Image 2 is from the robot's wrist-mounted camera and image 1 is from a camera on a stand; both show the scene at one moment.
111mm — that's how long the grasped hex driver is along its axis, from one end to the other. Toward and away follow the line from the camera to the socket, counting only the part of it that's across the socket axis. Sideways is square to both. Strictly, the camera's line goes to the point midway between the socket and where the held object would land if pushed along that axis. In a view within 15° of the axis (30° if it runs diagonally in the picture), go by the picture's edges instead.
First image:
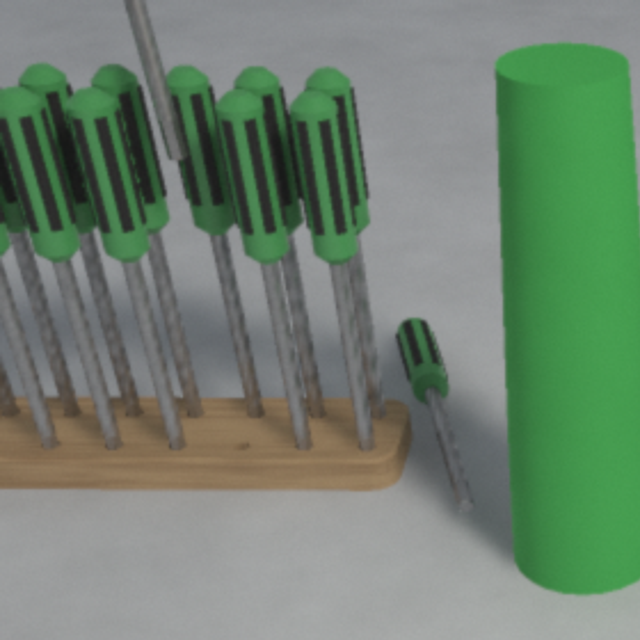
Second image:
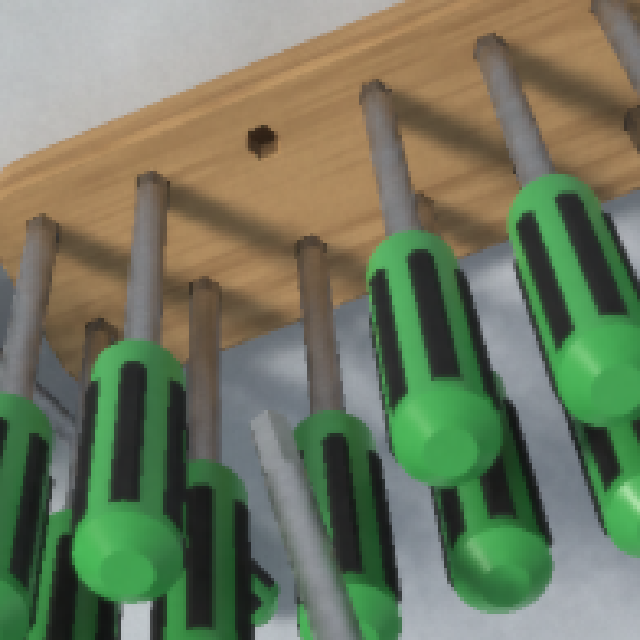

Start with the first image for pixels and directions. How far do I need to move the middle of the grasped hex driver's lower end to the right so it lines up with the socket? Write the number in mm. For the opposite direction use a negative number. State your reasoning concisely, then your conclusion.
Leading end at x=178, y=158, socket at x=241, y=445
Gap along the axis ≈ 88.8 mm
Pushed straight in, it lands at x=243, y=448
Its miss has a component of 1.1 px to the right
Scale that way ≈ 3.55 px/mm
Offset = 1.1 / 3.55 = 0.3 mm
=> -0.3
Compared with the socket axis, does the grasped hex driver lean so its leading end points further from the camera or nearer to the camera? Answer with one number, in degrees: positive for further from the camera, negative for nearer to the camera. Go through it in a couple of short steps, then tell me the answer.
If it were straight, the grasped hex driver would be seen about 70° from end-on
It's seen about 80° from end-on
Its tail end leans 80 - 70 = 10° further from the camera, so its leading end points nearer to the camera
=> -10
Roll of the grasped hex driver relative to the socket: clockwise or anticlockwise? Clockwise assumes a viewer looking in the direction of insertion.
Anticlockwise
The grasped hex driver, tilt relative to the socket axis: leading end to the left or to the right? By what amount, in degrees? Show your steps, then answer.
Leading end at x=178, y=158
30 mm back along its center line: x=144, y=36
If it were straight, that would be at x=151, y=40
The difference has a component of 6.4 px to the left
At about 4.31 px/mm, that's 6.4 / 4.31 = 1.5 mm
Its tail end leans asin(1.5 / 30) = 3° that way, so its leading end points to the right
=> Right, 3°
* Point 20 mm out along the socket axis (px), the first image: x=228, y=387
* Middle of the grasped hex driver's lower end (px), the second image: x=268, y=426
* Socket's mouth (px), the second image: x=263, y=142
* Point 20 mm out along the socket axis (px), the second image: x=266, y=194
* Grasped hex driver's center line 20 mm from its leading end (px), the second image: x=304, y=535
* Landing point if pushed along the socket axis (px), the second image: x=253, y=135
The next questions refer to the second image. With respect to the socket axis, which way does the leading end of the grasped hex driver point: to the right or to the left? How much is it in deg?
Left, 9°
